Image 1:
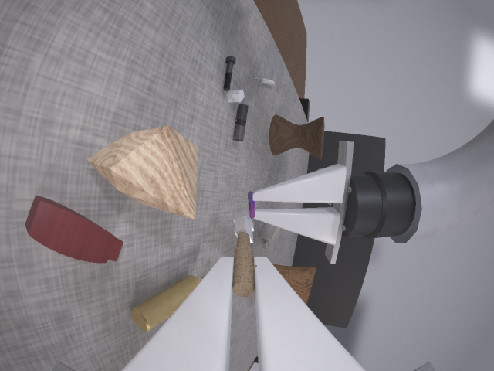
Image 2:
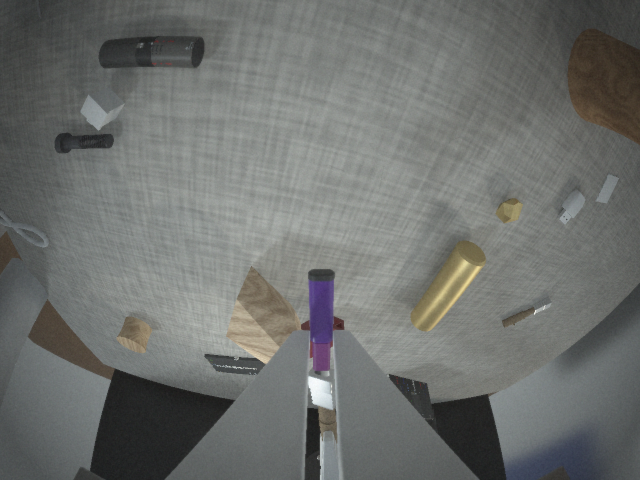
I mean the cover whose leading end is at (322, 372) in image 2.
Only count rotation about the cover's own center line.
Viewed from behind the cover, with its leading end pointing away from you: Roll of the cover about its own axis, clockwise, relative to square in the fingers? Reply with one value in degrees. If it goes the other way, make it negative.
-27

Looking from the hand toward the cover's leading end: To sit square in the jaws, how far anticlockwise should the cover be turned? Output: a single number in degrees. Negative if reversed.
-27
